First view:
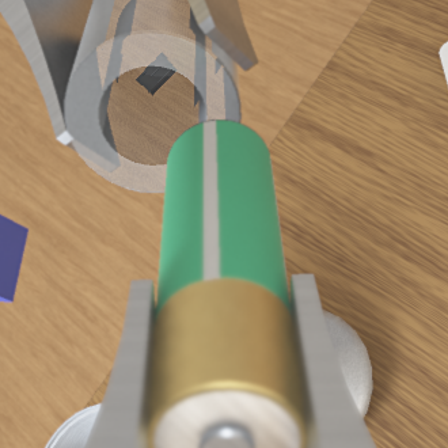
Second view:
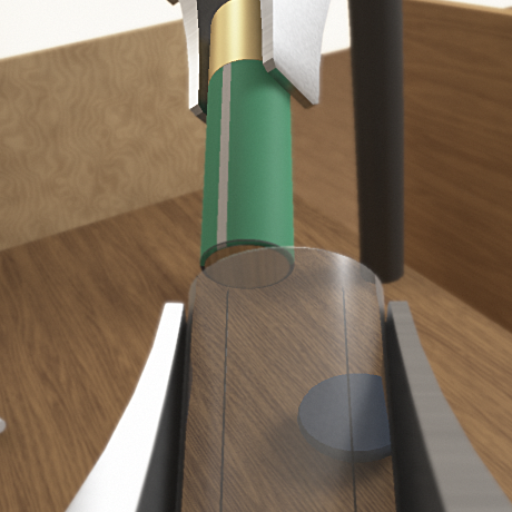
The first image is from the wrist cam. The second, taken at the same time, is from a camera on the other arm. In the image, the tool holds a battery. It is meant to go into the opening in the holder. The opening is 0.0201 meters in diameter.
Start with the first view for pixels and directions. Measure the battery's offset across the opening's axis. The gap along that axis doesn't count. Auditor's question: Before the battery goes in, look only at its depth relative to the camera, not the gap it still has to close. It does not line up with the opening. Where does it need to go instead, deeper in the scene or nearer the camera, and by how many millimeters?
Nearer the camera, 3 mm
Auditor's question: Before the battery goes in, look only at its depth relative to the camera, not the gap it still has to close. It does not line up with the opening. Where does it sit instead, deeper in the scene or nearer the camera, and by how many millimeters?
Deeper in the scene, 3 mm
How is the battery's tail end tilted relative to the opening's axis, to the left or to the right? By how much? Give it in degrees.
0.3 degrees left
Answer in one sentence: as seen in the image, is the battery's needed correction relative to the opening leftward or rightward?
Its needed correction is leftward.
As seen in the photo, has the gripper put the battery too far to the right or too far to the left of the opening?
It has put it too far to the right.
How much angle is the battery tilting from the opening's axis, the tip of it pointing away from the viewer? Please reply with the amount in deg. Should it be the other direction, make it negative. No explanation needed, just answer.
0.7
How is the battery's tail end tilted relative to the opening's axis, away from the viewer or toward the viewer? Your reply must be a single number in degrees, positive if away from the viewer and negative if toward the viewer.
-0.7
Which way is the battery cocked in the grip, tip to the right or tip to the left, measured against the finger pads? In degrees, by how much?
0.2 degrees right
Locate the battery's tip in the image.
(218, 165)
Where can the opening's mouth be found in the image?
(152, 117)
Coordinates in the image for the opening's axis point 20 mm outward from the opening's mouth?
(147, 171)
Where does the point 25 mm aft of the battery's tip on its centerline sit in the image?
(221, 246)
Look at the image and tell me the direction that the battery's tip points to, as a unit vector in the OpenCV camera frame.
[0.04, -0.60, 0.80]
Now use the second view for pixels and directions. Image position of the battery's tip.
(247, 267)
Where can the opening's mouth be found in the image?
(285, 297)
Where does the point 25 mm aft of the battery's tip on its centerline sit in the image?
(248, 164)
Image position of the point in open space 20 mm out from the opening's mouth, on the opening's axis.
(284, 201)
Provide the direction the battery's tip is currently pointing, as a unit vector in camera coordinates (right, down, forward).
[-0.01, 0.90, -0.44]
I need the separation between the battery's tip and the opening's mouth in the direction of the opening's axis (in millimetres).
12
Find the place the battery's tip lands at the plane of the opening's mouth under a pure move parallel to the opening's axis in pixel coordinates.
(246, 323)
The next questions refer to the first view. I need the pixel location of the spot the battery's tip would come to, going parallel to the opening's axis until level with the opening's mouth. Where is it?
(217, 134)
